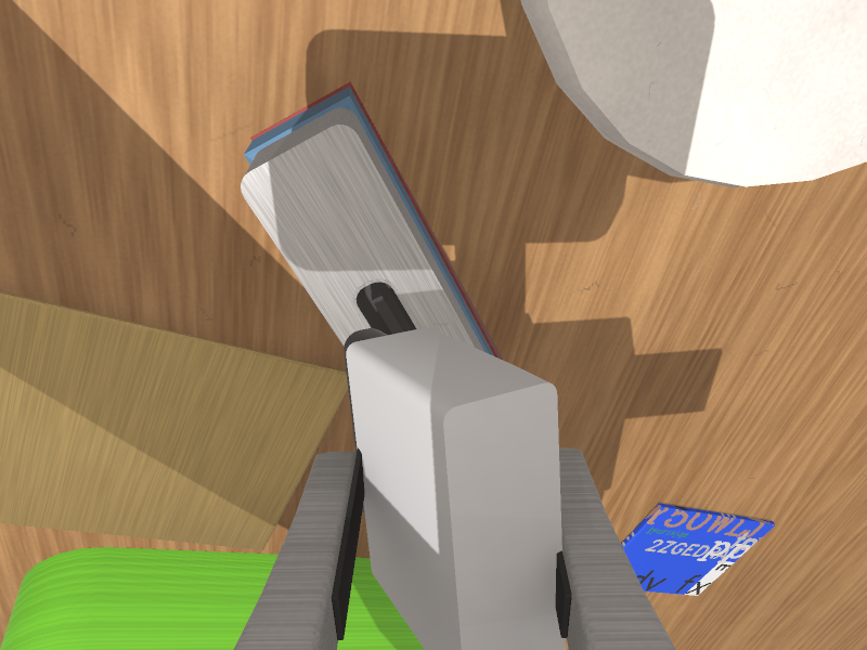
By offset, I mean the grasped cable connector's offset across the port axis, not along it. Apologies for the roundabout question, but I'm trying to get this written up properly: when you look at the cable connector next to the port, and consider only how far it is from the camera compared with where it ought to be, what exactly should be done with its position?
Move it farther from the camera
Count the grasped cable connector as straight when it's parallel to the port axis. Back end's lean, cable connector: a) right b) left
a
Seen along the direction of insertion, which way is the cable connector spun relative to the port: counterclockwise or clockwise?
It's spun clockwise.
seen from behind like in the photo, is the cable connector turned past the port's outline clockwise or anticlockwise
clockwise
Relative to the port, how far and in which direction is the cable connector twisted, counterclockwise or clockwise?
It's twisted 26° clockwise.
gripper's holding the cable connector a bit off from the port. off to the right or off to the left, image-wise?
to the left
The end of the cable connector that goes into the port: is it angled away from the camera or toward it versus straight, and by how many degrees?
Away from the camera, 13°
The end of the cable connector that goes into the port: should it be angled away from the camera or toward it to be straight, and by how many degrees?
Toward the camera, 13°
